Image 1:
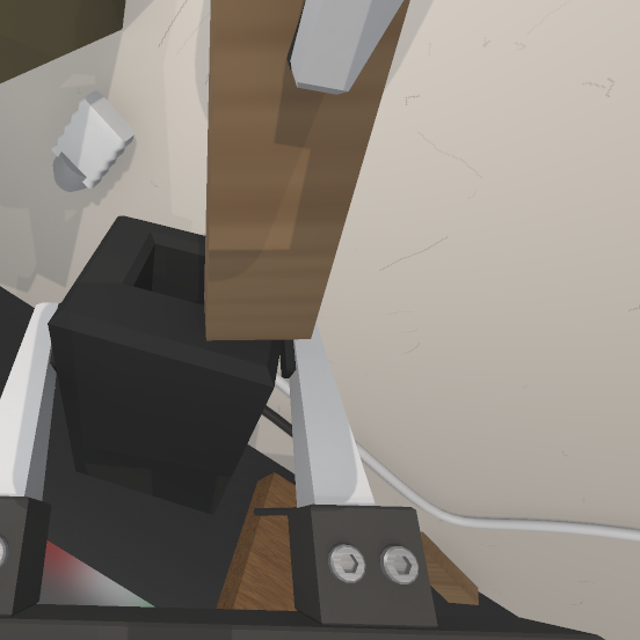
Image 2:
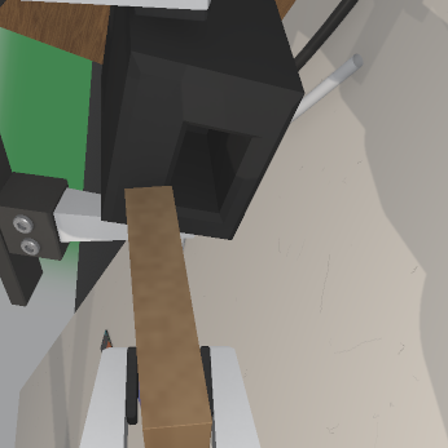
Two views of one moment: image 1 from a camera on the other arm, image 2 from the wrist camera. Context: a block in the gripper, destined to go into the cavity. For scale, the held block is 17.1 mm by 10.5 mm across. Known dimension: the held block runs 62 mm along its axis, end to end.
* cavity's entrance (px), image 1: (195, 270)
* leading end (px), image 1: (254, 317)
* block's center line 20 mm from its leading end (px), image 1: (269, 215)
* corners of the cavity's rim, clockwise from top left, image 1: (155, 237), (253, 261), (241, 308), (133, 280)
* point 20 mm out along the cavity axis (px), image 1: (212, 173)
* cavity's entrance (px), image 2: (205, 177)
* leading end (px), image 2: (150, 219)
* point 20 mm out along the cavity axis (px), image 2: (215, 245)
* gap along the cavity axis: 1.4 mm
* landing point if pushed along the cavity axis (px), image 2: (149, 215)
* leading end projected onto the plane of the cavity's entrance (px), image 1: (252, 323)
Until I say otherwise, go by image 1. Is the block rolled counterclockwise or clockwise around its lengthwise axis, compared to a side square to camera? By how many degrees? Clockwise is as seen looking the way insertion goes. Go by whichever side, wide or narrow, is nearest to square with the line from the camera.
12° counterclockwise
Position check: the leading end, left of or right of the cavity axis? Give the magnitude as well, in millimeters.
12.5 mm right
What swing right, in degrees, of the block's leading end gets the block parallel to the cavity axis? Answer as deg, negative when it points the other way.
-8
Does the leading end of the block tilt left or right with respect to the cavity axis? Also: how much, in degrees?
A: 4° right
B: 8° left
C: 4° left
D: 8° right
D
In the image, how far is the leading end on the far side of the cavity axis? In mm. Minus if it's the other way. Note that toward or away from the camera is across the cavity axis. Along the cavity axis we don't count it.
-10.3
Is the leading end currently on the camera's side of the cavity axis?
yes
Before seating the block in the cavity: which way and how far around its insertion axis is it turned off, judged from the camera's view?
counterclockwise 15°
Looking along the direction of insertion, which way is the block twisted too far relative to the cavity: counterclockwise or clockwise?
counterclockwise
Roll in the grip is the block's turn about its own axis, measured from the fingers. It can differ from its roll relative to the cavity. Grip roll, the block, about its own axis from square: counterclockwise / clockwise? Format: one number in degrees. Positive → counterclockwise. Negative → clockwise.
1
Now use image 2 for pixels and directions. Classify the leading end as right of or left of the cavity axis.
left
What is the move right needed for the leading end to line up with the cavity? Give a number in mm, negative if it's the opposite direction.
13.6
